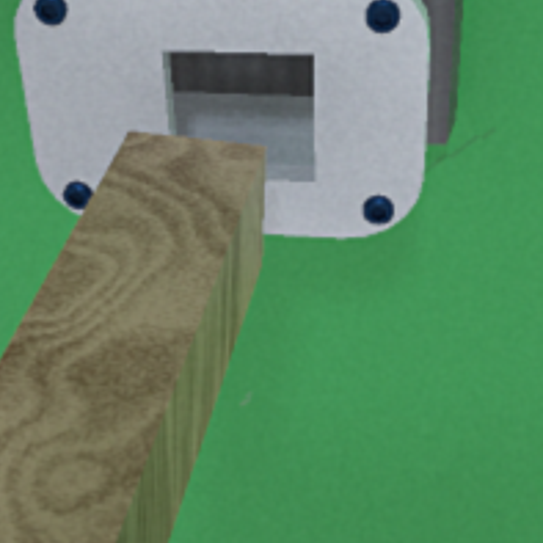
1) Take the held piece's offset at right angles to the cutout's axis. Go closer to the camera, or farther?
Closer.

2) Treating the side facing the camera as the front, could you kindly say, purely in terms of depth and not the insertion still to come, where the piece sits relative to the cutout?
Behind it

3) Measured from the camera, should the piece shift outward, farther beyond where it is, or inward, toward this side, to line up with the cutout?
Inward

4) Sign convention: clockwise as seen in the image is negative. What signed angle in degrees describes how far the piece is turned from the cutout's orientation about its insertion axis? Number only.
-3

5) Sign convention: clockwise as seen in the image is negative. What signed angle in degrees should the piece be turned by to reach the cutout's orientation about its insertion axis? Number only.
3

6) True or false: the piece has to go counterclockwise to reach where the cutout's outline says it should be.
True.

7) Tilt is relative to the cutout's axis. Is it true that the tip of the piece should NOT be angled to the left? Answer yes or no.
no

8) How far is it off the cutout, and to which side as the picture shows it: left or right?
2 mm to the left

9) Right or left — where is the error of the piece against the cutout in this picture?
Left

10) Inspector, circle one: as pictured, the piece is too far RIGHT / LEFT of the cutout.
Left

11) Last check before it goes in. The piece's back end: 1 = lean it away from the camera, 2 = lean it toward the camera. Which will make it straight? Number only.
1
